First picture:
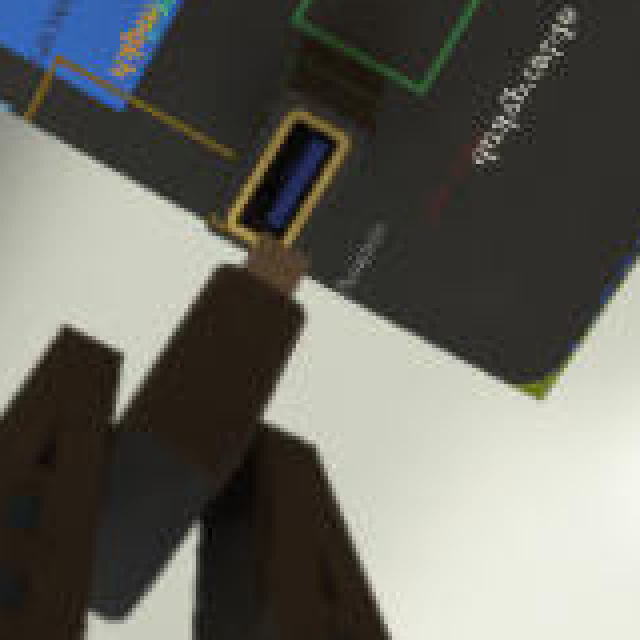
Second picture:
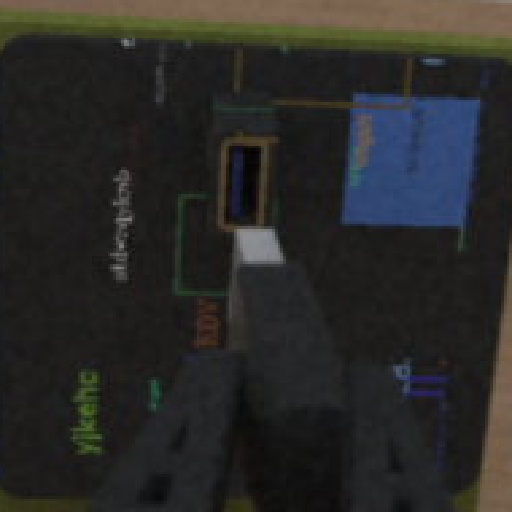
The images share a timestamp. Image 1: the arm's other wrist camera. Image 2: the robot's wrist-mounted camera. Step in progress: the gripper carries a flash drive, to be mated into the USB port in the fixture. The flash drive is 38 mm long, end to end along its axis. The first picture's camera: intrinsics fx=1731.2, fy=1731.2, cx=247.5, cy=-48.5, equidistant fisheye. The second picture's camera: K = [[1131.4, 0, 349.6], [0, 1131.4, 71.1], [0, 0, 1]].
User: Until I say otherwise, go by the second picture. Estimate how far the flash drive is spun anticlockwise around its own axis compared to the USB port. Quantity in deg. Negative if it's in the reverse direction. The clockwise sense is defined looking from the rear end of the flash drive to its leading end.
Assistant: -1
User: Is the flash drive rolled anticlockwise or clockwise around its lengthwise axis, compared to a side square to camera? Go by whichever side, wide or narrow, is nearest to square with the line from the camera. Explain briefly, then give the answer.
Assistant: Across its leading end, its midline runs from (231, 274) to (269, 274)
Square to the camera, that would run from (232, 280) to (268, 269)
So it's rolled about 19° clockwise
Answer: Clockwise
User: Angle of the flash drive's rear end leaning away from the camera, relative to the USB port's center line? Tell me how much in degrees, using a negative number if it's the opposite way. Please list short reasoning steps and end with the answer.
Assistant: If it were straight, the flash drive would be seen about 26° from end-on
It's seen about 28° from end-on
Its rear end leans 28 - 26 = 2° further from the camera, so its leading end points nearer to the camera
Answer: +2
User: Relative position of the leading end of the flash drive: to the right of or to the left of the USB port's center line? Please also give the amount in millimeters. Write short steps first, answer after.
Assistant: Leading end at (250, 274), USB port at (242, 185)
Gap along the axis ≈ 28.1 mm
Pushed straight in, it lands at (242, 185)
Its miss has a component of 0.0 px to the left
Scale that way ≈ 7.09 px/mm
Offset = 0.0 / 7.09 = 0.0 mm
Answer: 0.0 mm
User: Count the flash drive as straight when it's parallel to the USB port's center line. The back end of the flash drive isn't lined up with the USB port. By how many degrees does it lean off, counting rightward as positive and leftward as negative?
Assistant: +5°
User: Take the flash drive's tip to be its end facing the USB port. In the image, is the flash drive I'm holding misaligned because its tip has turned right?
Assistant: No
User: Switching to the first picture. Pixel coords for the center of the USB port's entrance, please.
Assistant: (287, 182)
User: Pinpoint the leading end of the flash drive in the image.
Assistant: (250, 303)
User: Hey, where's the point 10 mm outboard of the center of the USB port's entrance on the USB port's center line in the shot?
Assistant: (275, 221)
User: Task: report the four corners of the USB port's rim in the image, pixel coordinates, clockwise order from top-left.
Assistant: (296, 116), (341, 141), (278, 246), (234, 222)
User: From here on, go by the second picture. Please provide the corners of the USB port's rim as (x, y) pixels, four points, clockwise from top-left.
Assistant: (228, 144), (262, 145), (257, 226), (223, 225)
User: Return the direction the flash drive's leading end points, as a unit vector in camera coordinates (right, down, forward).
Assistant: [-0.21, -0.29, 0.94]
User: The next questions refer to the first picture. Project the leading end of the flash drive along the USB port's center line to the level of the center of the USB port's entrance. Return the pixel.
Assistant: (287, 182)
